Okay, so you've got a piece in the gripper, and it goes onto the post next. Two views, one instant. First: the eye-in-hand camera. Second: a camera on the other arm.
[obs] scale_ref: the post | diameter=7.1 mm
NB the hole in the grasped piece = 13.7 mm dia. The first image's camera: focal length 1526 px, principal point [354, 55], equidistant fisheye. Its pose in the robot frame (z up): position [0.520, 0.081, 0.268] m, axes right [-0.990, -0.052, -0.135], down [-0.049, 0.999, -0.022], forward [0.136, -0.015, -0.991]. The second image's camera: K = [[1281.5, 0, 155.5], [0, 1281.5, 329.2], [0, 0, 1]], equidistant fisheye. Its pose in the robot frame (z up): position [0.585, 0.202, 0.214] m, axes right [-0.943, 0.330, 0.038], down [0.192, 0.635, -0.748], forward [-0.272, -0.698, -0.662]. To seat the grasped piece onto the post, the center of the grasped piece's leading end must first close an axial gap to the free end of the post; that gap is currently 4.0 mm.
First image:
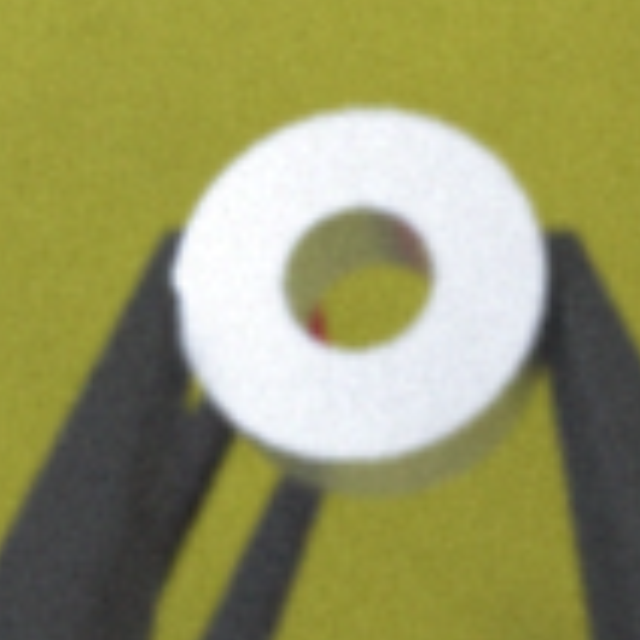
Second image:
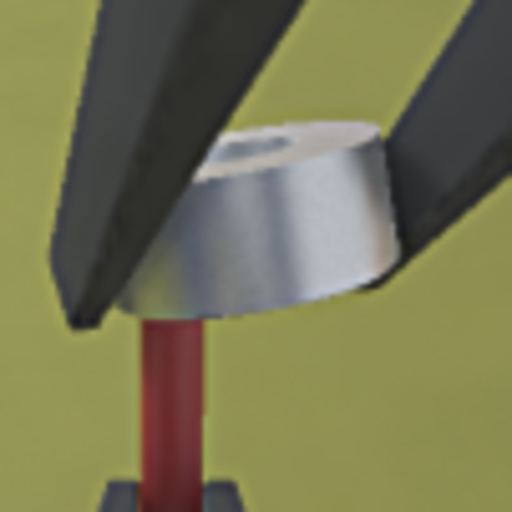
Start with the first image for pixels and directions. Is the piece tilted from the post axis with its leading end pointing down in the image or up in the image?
down
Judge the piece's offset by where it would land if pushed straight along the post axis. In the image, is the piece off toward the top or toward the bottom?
Bottom
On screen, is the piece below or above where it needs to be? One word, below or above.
below
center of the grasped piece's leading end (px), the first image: [379, 332]
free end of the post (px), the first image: [287, 321]
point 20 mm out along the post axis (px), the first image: [275, 266]
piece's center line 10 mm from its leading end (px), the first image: [363, 294]
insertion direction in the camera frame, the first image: [0.01, 0.39, 0.92]
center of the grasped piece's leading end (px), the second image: [253, 275]
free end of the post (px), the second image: [172, 316]
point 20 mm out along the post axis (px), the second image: [172, 133]
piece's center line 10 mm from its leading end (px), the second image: [238, 186]
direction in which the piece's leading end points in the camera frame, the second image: [0.18, 0.95, 0.26]
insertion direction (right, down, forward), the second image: [0.00, 0.95, 0.32]
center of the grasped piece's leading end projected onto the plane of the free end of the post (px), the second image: [253, 311]
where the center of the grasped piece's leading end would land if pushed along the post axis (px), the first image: [379, 342]
